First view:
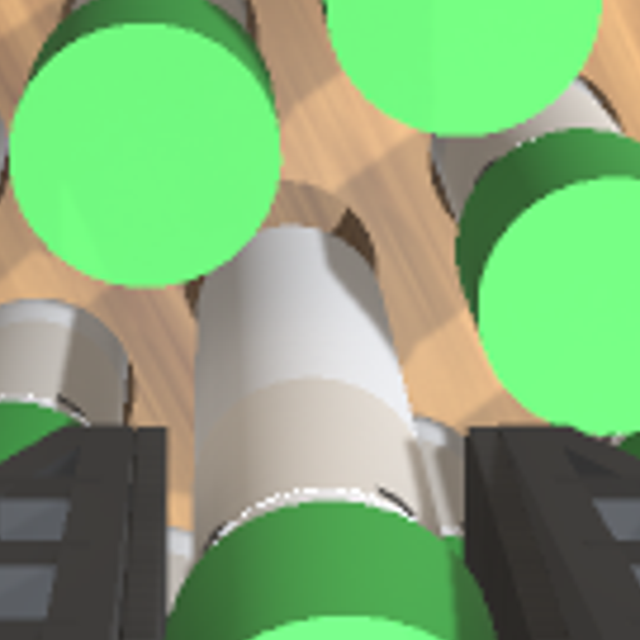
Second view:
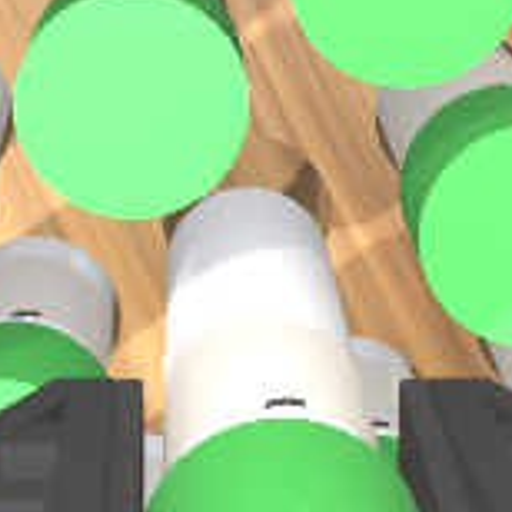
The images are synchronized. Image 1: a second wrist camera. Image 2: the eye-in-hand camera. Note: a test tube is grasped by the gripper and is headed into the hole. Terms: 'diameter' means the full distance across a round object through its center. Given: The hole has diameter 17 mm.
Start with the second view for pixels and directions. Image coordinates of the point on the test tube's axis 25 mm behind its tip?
(258, 358)
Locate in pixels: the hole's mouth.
(246, 216)
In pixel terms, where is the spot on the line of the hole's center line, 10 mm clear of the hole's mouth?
(250, 246)
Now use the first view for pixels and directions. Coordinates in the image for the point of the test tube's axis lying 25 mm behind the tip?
(302, 426)
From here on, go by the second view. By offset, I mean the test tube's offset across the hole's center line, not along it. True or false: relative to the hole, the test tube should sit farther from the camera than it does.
False
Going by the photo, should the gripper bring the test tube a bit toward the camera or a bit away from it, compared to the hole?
A bit toward the camera, 0.7 mm.
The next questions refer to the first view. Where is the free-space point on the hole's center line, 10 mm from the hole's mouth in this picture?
(284, 311)
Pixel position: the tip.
(289, 312)
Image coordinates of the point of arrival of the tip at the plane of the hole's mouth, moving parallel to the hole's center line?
(284, 266)
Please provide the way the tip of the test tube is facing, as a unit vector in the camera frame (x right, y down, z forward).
[0.00, -0.19, 0.98]
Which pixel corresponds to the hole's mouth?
(280, 274)
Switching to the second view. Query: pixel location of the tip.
(247, 262)
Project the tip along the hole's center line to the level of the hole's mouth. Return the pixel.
(242, 223)
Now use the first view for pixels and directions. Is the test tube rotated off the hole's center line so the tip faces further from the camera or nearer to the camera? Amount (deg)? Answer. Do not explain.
0.0°
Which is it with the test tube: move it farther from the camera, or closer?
Move it farther from the camera, 0.7 mm.
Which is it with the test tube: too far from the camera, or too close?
Too close to the camera, 0.7 mm.
